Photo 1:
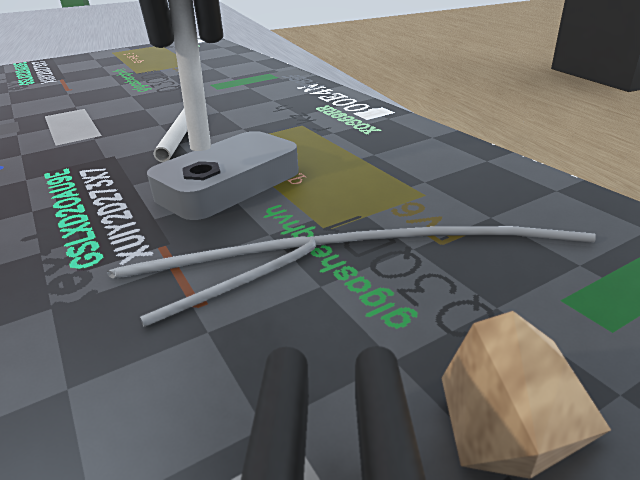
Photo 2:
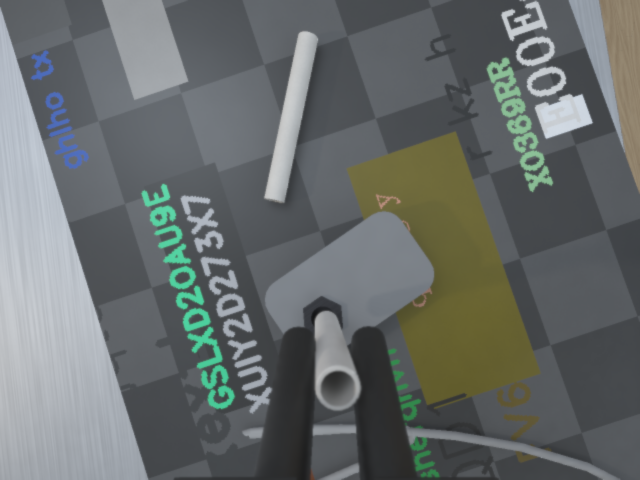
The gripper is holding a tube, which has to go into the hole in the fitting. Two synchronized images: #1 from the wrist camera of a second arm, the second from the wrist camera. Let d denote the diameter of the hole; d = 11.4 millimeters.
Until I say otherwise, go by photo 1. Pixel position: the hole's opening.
(201, 169)
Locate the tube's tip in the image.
(200, 147)
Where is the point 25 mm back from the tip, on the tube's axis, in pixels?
(193, 97)
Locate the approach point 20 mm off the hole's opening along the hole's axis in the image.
(193, 131)
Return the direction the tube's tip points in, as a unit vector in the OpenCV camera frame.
[0.00, 0.85, 0.53]
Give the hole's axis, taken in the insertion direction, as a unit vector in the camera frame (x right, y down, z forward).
[0.05, 0.84, 0.54]
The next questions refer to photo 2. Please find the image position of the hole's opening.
(322, 318)
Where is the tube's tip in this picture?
(326, 322)
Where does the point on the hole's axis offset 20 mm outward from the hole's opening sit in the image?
(321, 326)
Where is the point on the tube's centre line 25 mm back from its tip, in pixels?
(328, 333)
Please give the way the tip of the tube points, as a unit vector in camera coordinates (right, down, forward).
[-0.02, 0.03, 1.00]
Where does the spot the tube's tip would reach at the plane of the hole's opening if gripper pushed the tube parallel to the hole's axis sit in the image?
(326, 318)
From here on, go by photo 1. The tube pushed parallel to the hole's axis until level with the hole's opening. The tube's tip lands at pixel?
(204, 168)
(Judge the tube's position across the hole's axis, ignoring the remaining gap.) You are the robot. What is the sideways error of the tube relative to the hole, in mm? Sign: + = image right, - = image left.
+1.9 mm
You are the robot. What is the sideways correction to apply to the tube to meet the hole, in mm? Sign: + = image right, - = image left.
-1.9 mm
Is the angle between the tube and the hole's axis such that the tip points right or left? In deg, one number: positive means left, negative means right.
3
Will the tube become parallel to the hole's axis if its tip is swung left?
no
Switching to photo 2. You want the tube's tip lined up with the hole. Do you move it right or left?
left
